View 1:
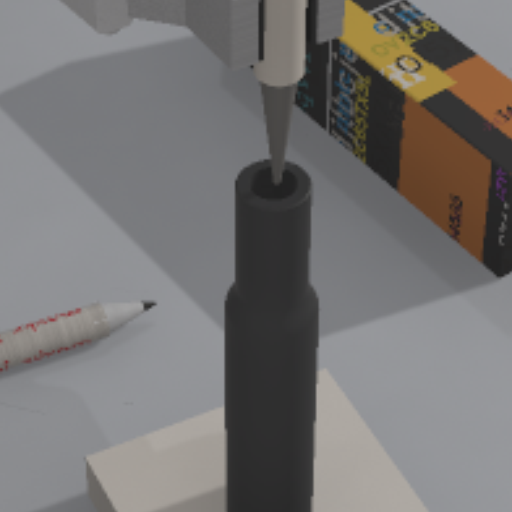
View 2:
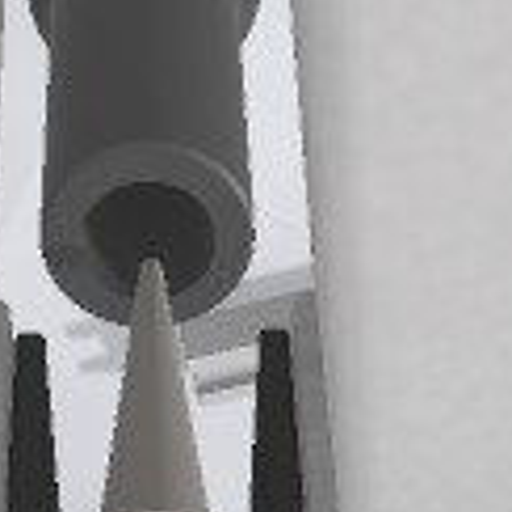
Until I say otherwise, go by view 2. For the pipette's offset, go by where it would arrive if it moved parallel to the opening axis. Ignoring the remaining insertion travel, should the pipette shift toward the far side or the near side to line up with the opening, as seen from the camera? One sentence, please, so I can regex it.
It should shift toward the near side.
